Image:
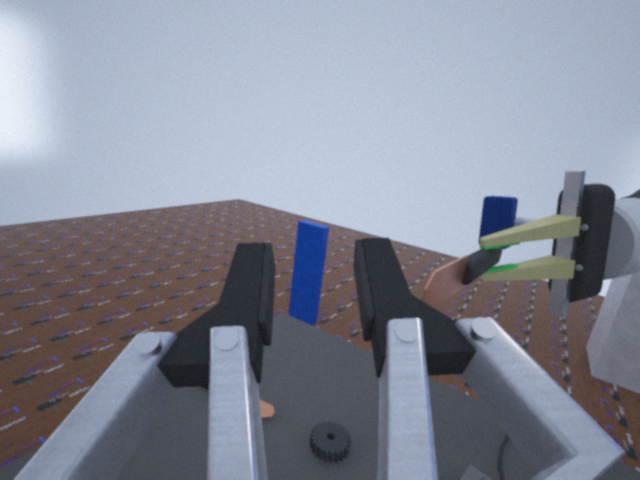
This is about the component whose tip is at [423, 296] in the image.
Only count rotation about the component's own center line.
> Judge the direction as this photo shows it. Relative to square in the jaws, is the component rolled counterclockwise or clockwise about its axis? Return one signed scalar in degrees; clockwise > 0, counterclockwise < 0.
9
